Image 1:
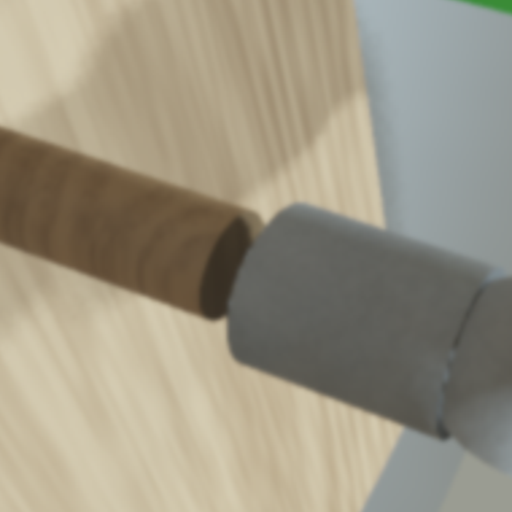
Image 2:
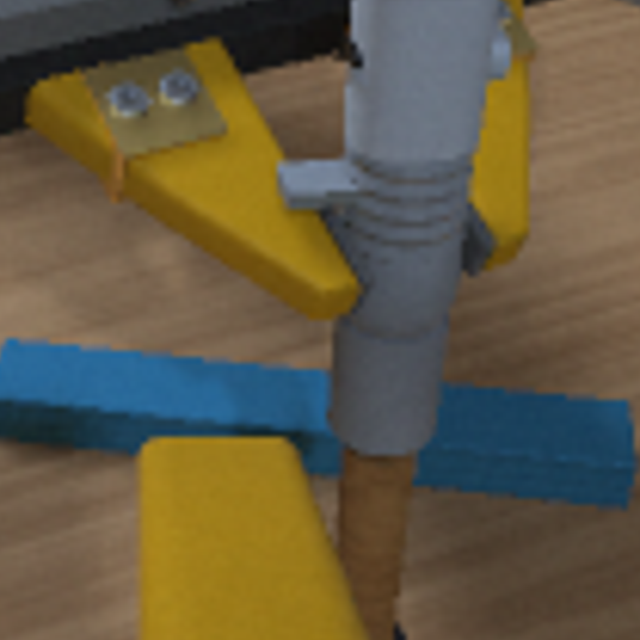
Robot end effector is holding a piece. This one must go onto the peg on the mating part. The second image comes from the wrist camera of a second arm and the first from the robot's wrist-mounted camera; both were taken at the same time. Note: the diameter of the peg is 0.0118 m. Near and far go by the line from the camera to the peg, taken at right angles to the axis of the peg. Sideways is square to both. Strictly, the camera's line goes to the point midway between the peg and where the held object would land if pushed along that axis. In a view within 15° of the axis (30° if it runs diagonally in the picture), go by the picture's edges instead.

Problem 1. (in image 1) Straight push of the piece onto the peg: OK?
Yes. It's lined up and straight, so slide it straight on.
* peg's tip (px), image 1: (233, 265)
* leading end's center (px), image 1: (272, 281)
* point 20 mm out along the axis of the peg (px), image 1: (408, 327)
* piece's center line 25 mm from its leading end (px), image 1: (498, 361)
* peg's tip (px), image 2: (380, 441)
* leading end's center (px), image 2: (381, 421)
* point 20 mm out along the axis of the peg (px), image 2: (390, 345)
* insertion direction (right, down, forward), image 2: [0.02, 0.79, 0.61]
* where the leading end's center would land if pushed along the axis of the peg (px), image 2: (378, 442)
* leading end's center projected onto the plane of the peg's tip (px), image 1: (234, 267)
